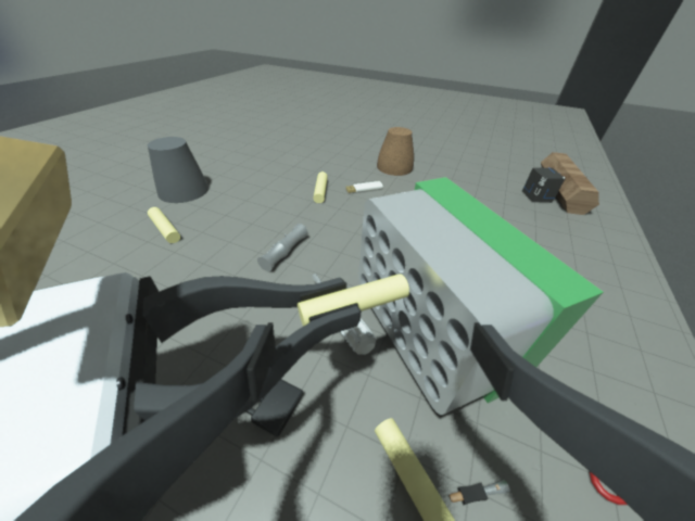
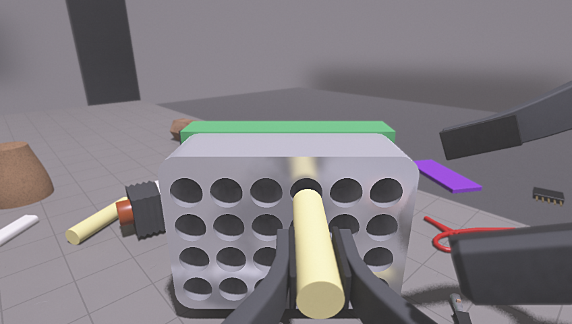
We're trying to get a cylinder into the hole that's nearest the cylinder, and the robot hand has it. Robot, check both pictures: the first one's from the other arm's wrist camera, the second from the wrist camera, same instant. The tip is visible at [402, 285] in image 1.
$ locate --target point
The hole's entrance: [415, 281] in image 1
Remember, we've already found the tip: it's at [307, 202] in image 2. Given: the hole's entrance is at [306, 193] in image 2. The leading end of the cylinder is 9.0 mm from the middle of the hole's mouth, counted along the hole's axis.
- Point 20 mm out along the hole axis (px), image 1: [386, 289]
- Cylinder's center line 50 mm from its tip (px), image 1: [325, 309]
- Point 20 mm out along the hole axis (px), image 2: [308, 212]
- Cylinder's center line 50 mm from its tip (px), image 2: [316, 270]
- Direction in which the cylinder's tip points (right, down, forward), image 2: [0.00, -0.34, 0.94]
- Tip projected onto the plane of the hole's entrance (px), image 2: [306, 194]
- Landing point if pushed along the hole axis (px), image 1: [414, 282]
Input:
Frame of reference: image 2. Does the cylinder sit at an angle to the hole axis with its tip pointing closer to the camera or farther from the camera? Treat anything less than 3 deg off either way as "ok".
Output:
ok
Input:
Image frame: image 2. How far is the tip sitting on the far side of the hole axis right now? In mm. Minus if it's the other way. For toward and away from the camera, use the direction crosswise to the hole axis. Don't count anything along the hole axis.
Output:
+0.8
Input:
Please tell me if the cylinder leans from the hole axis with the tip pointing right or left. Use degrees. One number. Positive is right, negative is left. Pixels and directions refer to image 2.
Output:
0
